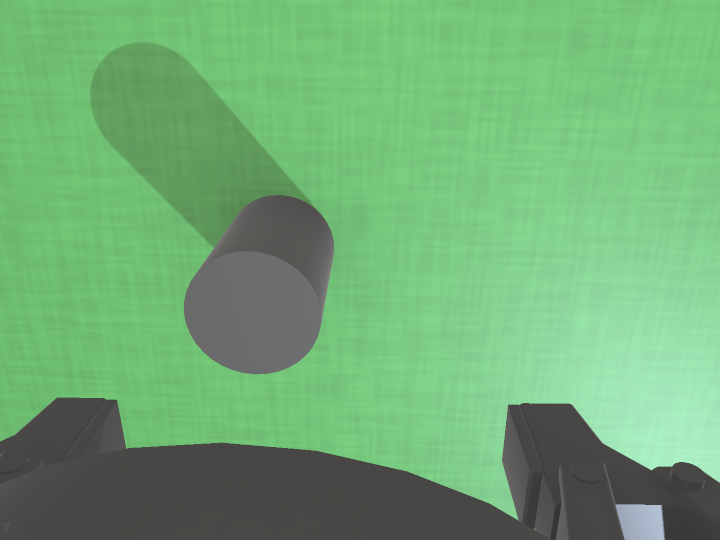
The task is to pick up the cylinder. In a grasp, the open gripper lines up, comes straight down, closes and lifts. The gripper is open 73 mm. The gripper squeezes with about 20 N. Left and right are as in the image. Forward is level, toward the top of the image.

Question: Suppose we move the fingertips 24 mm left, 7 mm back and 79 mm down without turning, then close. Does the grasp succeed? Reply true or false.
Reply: true
